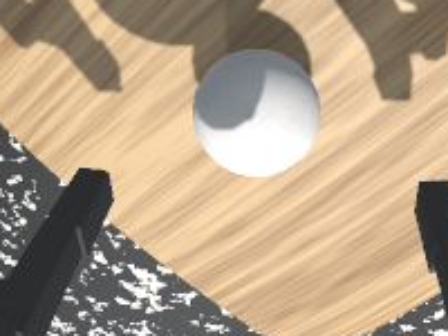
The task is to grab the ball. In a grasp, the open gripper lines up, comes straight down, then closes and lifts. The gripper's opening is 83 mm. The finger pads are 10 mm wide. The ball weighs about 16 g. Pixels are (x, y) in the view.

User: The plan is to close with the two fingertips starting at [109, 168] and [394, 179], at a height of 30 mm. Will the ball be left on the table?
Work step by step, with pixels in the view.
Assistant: Way in: clear.
The fingers overlap it by 4 mm from their tips.
They meet a corner or a slope.
That's too steep for friction to hold.
Answer: Yes
